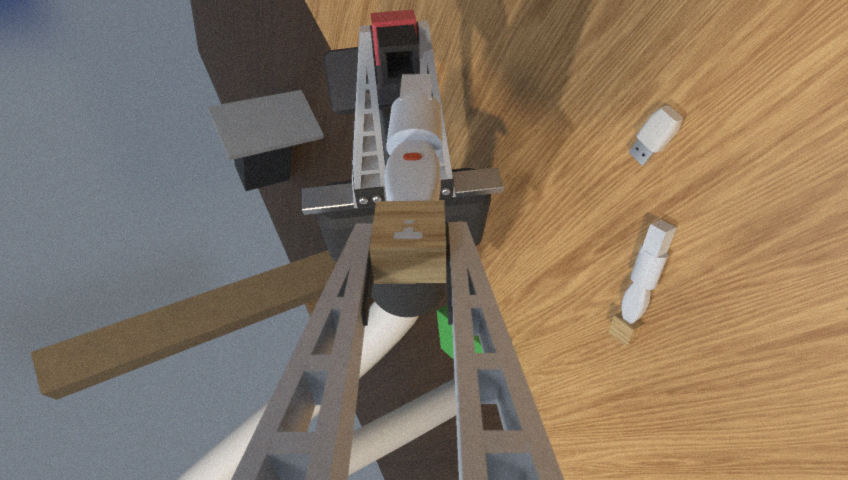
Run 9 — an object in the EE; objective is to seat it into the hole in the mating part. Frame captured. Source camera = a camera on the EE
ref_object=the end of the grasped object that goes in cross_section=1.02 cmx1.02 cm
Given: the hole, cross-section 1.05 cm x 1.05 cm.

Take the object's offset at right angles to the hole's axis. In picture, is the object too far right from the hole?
Yes
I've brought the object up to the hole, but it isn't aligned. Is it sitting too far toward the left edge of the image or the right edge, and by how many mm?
The right edge, 4 mm
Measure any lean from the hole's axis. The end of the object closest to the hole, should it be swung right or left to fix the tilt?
It should be swung left.
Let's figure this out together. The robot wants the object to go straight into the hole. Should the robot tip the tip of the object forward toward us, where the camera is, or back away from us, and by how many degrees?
Forward toward us, 7 degrees.
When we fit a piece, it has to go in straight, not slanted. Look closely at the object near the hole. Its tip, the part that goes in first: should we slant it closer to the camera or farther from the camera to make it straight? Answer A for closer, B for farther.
A
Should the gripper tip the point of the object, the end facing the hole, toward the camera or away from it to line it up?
Toward the camera
